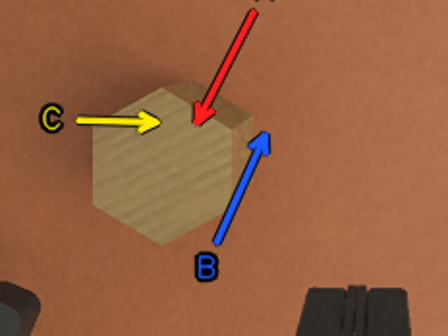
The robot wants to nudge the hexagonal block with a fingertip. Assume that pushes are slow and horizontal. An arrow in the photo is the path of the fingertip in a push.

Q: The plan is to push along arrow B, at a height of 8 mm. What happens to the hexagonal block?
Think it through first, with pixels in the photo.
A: The push goes from [216, 242] to [264, 135].
In the photo, it goes mostly up.
The center of mass is at [178, 156]. Projected to the push's height, it's at [188, 151].
The push's line passes right of the center of mass.
Pushing up, right of the center of mass, turns it counterclockwise.
Answer: It slides, and turns counterclockwise by about 30° (seen from above).
